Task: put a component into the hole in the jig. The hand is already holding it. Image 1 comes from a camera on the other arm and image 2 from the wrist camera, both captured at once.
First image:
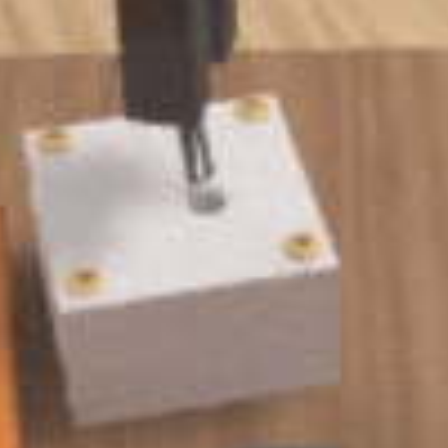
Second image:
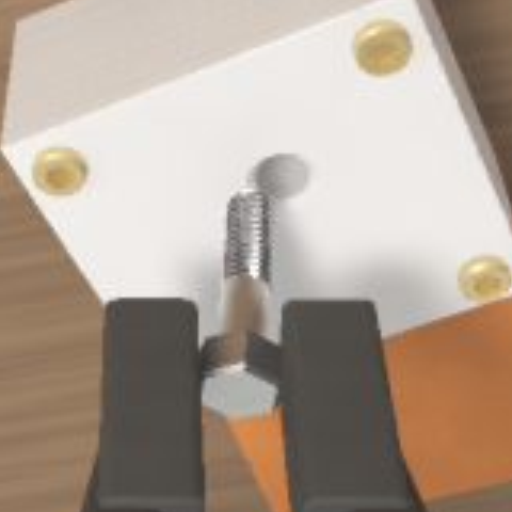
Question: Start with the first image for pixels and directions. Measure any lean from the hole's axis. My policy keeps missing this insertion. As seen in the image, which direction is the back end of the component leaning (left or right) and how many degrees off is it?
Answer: Left, 7 degrees
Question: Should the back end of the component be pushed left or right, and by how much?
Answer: Right, 7°
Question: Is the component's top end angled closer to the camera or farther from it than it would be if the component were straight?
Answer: It's angled farther from the camera.
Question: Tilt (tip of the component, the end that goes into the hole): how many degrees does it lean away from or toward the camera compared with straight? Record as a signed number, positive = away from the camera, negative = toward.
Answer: -8°
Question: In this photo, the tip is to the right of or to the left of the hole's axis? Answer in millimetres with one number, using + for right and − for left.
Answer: -1
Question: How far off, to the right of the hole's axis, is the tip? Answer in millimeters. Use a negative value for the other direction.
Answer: -1
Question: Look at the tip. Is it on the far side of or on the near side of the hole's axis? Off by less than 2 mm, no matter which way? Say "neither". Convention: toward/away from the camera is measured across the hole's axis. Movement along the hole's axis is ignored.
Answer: far side
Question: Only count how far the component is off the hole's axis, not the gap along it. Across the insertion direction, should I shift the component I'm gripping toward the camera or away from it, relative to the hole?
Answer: I should shift it toward the camera.
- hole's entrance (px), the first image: [206, 200]
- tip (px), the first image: [201, 177]
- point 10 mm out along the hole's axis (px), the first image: [204, 158]
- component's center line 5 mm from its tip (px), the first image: [196, 154]
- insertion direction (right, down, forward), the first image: [-0.02, 0.73, 0.68]
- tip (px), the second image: [250, 204]
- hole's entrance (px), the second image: [283, 182]
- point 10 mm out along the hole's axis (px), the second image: [289, 233]
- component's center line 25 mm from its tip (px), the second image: [240, 366]
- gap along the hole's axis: 2 mm
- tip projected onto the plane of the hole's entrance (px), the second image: [249, 194]
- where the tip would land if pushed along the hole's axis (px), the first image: [201, 185]
